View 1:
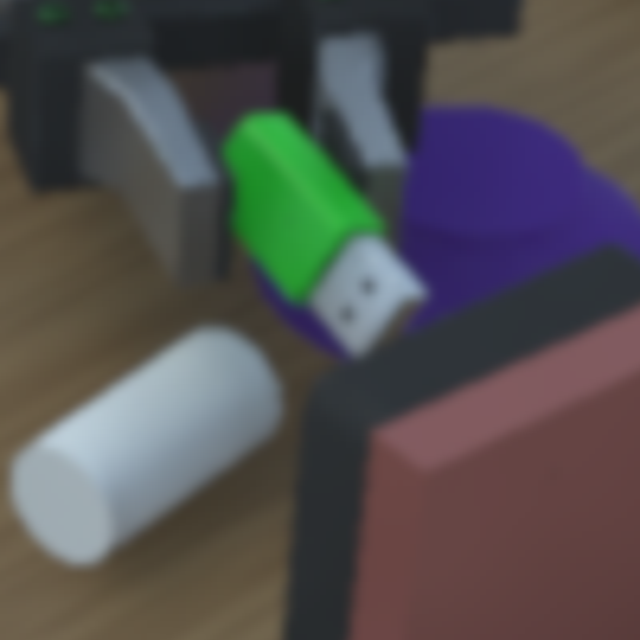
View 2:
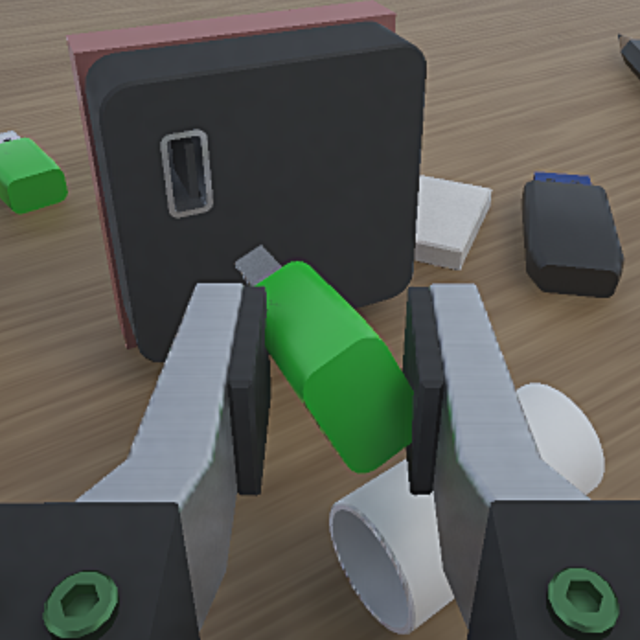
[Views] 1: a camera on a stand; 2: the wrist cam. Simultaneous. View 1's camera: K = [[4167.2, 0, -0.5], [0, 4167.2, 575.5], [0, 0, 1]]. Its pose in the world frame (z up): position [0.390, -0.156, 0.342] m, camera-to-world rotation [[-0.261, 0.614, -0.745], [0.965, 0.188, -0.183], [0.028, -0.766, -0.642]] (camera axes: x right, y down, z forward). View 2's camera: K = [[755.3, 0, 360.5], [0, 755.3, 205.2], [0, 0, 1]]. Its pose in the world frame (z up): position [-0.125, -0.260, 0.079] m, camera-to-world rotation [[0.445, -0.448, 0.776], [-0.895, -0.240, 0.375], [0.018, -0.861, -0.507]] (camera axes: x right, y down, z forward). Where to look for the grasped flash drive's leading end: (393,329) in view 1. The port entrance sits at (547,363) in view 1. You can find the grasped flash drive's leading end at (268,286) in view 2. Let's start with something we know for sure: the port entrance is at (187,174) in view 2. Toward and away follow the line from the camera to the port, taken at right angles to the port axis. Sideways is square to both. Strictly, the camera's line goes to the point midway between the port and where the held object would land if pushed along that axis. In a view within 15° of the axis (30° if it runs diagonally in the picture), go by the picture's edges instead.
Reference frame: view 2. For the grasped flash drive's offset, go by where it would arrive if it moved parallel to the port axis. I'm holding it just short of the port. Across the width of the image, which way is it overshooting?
To the right.
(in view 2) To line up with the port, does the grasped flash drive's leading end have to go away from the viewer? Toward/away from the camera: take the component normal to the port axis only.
No
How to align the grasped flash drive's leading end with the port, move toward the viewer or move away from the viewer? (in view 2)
Toward
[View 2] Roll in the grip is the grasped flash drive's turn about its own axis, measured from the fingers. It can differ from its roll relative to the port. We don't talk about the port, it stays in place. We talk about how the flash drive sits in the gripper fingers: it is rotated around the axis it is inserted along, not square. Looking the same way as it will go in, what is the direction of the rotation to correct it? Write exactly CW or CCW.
CW
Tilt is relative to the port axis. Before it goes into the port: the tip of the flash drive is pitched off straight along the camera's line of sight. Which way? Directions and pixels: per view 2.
Away from the lens
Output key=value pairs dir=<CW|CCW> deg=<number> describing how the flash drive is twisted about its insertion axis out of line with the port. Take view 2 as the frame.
dir=CCW deg=23
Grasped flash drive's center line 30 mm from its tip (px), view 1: (264,177)
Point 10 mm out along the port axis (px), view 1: (495,325)
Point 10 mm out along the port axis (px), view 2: (205,204)
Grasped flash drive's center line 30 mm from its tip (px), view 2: (348,384)
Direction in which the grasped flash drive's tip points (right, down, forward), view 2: [-0.39, -0.25, 0.89]
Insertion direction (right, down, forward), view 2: [-0.43, -0.46, 0.77]
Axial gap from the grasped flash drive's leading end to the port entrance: 24 mm
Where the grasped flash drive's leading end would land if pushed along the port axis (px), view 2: (219,207)
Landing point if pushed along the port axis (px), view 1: (514,419)
